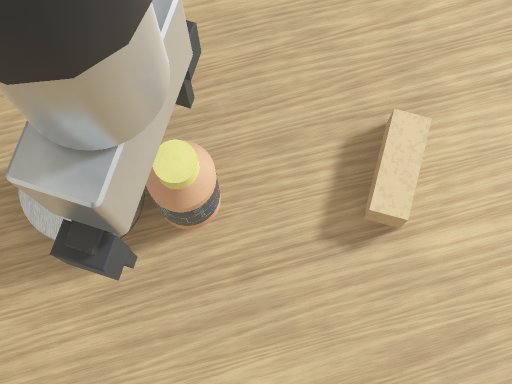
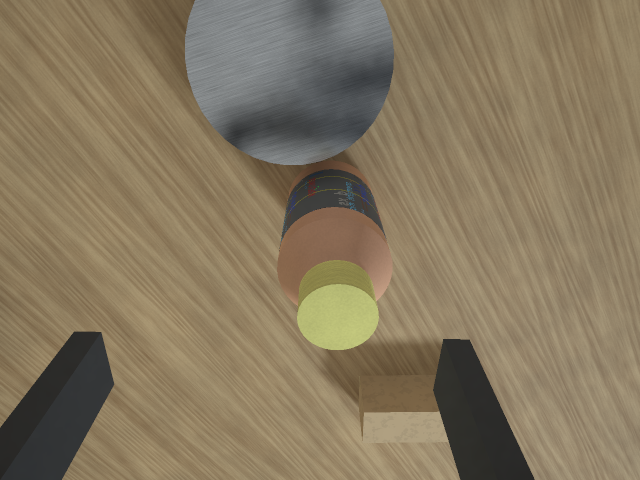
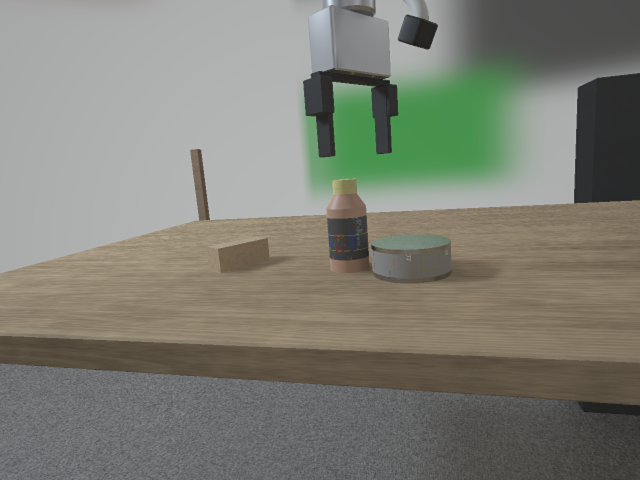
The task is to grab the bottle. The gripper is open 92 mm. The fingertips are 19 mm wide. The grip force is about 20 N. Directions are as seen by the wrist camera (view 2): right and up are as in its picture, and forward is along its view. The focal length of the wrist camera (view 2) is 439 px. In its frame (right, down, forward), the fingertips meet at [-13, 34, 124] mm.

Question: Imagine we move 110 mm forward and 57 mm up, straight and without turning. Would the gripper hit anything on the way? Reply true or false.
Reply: true
